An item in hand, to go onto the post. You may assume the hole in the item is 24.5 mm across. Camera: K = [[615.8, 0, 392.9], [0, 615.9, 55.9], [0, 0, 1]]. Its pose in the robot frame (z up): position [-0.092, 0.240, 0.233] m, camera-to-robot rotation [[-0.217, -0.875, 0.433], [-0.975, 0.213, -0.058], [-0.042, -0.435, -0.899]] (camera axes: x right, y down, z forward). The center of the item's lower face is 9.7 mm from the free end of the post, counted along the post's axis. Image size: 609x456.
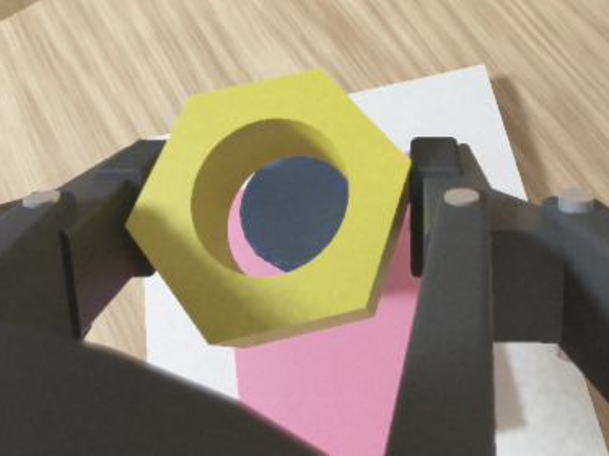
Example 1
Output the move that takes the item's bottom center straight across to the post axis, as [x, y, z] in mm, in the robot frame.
[5.2, 0.8, 0.0]

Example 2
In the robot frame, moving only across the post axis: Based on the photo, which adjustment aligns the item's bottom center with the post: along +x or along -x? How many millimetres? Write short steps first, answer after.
Move right ≈ -1.9 mm, along [-0.22, -0.98, 0.00]
Move toward the bottom of the picture ≈ -4.9 mm, along [-0.98, 0.22, 0.00]
x: -1.9 × -0.22 + -4.9 × -0.98 = 5.2 mm
Answer: 5.2 mm +x

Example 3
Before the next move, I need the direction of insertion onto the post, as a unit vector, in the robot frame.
[0.00, 0.00, -1.00]

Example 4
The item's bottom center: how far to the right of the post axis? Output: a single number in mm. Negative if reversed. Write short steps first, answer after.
Bottom at [294, 220], post at [295, 205]
Gap along the axis ≈ 9.7 mm
Pushed straight on, it lands at [303, 230]
Its miss has a component of 9.3 px right
Scale that way ≈ 4.99 px/mm
Offset = 9.3 / 4.99 = 1.9 mm
Answer: 1.9

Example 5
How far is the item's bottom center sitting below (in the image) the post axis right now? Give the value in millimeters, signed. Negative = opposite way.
4.9

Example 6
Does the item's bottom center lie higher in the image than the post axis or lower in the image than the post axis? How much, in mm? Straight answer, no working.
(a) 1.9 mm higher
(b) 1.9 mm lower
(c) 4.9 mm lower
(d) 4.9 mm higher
c

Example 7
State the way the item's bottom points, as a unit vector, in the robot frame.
[-0.01, 0.01, -1.00]

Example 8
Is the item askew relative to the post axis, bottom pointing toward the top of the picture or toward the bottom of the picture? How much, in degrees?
1° down

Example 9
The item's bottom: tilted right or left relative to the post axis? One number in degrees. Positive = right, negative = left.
0

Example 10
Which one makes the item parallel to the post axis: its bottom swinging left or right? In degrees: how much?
0°

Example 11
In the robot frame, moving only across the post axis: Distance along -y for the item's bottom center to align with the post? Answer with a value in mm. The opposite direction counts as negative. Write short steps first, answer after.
Move right ≈ -1.9 mm, along [-0.22, -0.98, 0.00]
Move toward the bottom of the picture ≈ -4.9 mm, along [-0.98, 0.22, 0.00]
y: -1.9 × -0.98 + -4.9 × 0.22 = 0.8 mm
Answer: -0.8
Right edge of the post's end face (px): [349, 204]
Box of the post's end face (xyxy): [241, 153, 349, 261]
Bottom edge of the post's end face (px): [291, 261]
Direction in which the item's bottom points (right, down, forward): [0.04, 0.45, 0.89]
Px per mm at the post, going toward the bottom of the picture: 5.0
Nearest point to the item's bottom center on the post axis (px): [286, 194]
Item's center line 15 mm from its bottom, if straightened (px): [276, 202]
